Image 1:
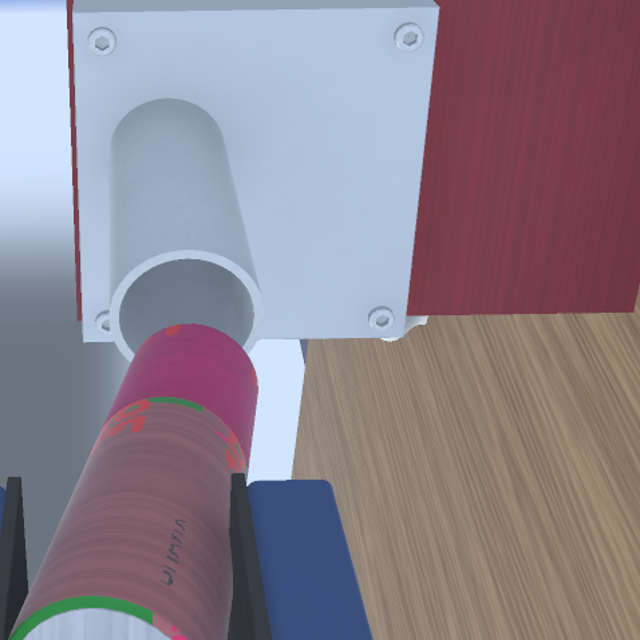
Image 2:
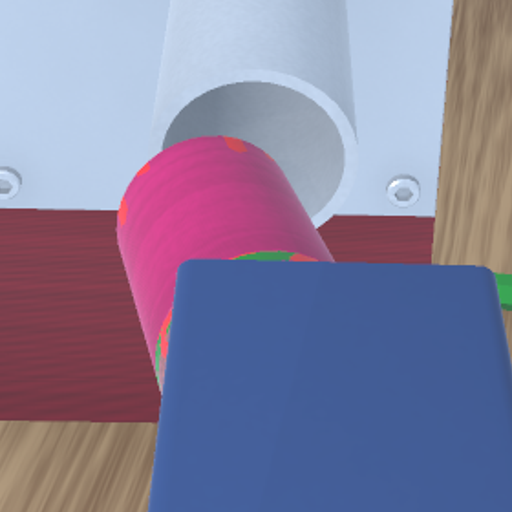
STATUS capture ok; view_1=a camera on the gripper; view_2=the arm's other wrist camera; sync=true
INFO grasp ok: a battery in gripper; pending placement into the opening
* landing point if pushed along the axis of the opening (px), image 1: (188, 343)
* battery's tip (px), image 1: (192, 384)
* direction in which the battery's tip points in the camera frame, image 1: [0.18, -0.16, 0.97]
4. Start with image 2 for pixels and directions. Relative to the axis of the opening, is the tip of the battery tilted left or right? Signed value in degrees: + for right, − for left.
-13
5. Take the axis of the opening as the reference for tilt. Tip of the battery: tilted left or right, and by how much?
Left by 13°
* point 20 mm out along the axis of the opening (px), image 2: (248, 281)
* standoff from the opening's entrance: 9.9 mm
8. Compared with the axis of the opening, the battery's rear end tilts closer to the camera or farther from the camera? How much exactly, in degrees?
closer, 11°
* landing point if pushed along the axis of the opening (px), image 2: (210, 161)
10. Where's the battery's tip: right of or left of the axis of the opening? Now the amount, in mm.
left, 4.6 mm
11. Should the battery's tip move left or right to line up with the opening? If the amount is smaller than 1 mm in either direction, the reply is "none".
right
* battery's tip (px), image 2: (205, 218)
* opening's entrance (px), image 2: (253, 160)
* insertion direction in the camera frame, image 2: [-0.02, -0.40, 0.92]
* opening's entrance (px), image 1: (186, 317)
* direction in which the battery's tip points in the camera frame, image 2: [-0.26, -0.22, 0.94]
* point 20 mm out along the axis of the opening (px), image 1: (196, 403)
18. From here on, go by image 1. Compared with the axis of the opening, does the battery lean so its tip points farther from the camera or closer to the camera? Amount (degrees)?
farther, 15°
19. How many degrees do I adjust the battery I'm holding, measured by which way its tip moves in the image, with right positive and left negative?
-9°
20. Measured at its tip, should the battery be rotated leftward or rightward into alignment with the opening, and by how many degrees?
Leftward, 9°
